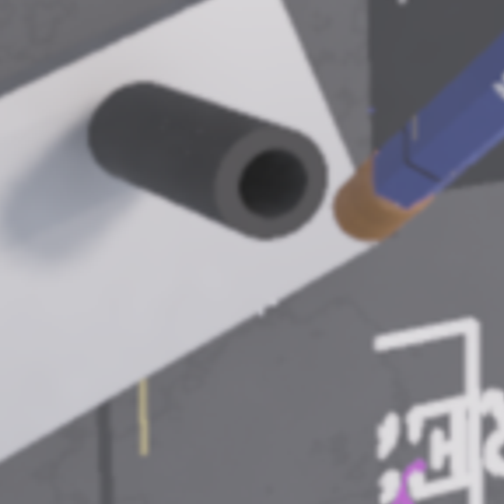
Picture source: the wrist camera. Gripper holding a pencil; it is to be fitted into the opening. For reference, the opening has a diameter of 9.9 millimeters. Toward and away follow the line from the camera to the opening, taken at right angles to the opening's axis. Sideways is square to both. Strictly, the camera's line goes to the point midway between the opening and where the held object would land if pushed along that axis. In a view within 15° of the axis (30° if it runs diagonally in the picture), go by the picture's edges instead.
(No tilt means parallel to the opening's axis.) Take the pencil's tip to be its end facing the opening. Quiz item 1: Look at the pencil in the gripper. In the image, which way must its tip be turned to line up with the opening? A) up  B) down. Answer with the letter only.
A
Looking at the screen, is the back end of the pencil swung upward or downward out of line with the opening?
upward
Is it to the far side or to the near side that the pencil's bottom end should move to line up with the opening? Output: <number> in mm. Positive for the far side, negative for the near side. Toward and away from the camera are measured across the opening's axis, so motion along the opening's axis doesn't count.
9.7
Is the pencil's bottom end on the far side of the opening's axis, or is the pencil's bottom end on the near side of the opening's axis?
near side
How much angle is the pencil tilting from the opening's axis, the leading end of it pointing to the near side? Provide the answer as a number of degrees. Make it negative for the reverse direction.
-16
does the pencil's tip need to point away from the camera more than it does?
no
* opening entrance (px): [273, 183]
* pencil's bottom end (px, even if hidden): [364, 210]
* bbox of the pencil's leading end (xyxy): [337, 184, 391, 236]
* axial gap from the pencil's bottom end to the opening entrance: 48.5 mm
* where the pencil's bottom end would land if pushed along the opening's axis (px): [214, 152]
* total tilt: 26°
